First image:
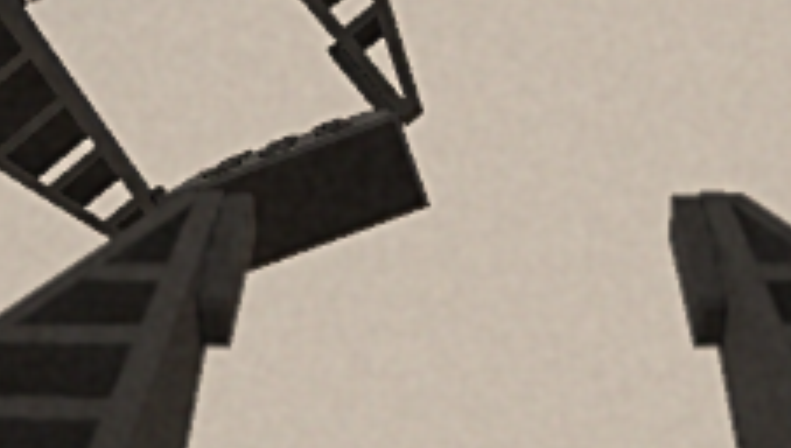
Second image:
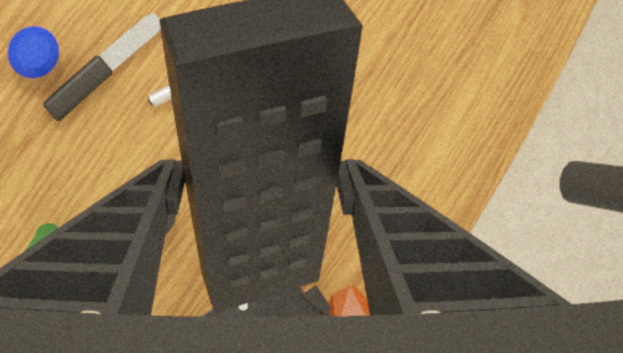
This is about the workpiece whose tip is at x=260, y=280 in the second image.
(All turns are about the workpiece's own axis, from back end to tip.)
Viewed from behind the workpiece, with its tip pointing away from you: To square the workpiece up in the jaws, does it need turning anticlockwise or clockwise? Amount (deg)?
Clockwise, 18.9°

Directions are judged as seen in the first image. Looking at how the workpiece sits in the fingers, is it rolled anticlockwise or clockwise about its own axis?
Clockwise

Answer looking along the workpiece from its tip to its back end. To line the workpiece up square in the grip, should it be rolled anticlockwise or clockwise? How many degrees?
Anticlockwise, 18.9°

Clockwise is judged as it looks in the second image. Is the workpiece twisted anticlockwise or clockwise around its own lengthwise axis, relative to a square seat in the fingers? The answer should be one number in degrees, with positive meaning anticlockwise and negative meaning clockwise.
18.9
